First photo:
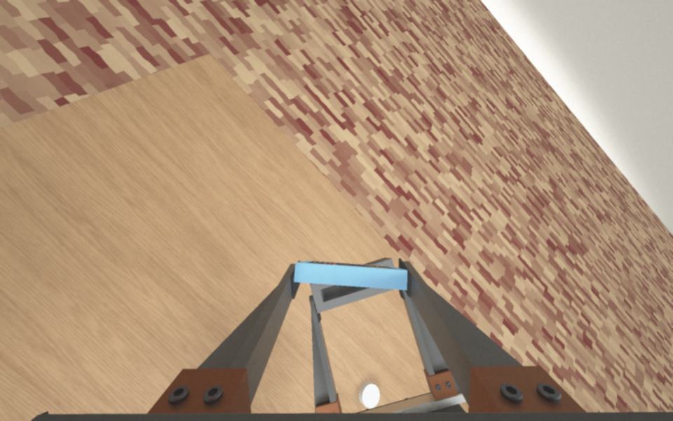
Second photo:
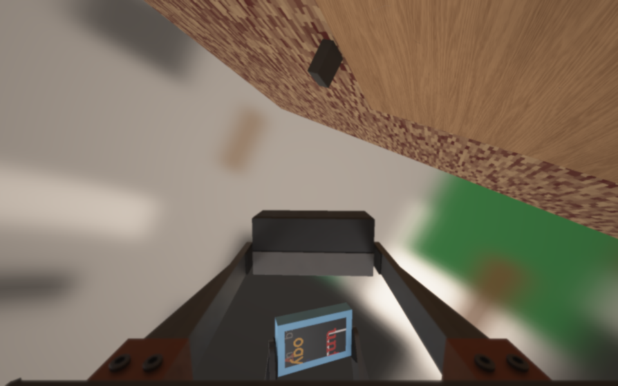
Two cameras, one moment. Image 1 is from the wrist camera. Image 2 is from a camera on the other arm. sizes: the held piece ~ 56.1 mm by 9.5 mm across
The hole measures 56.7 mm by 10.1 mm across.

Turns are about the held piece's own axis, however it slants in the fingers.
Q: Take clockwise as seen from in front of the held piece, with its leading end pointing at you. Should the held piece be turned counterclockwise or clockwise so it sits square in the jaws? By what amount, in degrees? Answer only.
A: Clockwise, 5°

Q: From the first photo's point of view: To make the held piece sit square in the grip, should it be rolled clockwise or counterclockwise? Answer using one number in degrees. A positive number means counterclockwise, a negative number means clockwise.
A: 5

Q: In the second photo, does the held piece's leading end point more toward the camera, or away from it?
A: Toward
